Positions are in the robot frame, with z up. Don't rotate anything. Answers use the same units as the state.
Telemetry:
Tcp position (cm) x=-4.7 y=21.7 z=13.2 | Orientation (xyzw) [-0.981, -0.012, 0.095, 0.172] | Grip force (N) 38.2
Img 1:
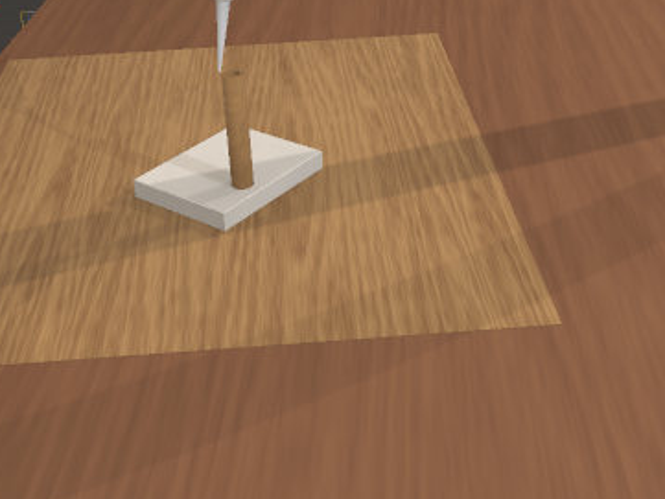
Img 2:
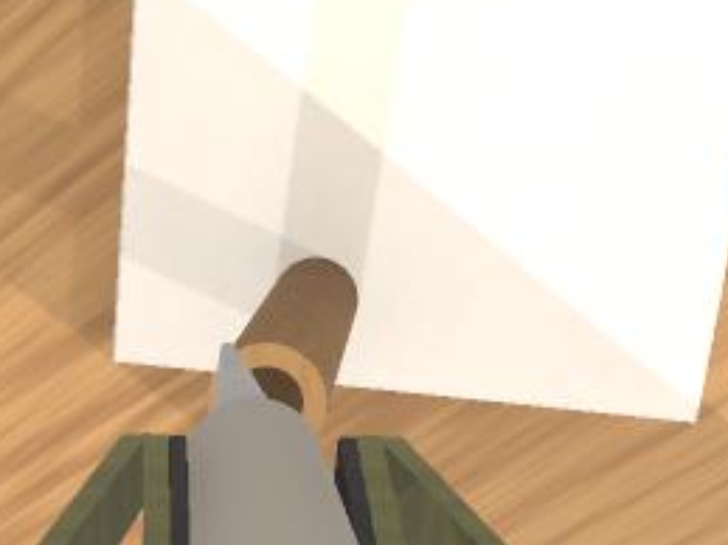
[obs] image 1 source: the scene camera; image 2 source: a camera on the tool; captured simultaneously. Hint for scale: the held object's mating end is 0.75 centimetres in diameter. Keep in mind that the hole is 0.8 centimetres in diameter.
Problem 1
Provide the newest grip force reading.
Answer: 38.2 N
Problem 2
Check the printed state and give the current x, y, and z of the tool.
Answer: x=-4.7 y=21.7 z=13.2
